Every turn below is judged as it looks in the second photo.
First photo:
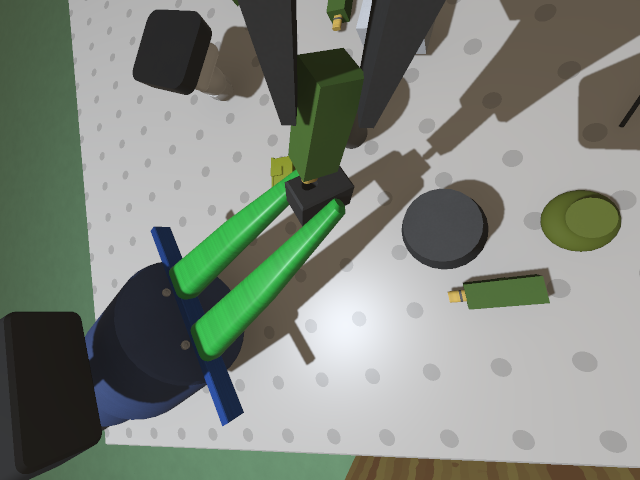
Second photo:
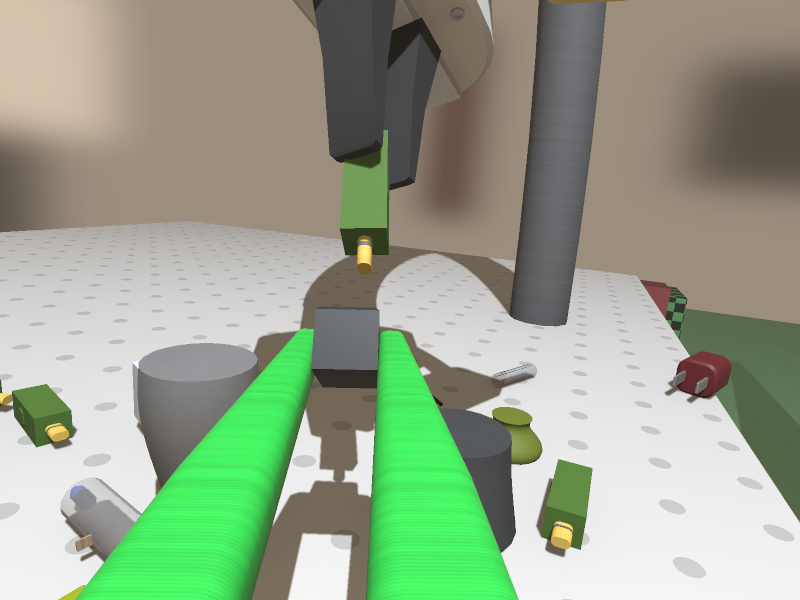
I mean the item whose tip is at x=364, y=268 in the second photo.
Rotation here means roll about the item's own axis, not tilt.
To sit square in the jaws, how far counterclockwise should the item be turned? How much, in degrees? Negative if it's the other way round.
27
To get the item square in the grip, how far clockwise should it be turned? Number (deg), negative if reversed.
-27
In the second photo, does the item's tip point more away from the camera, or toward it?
Toward
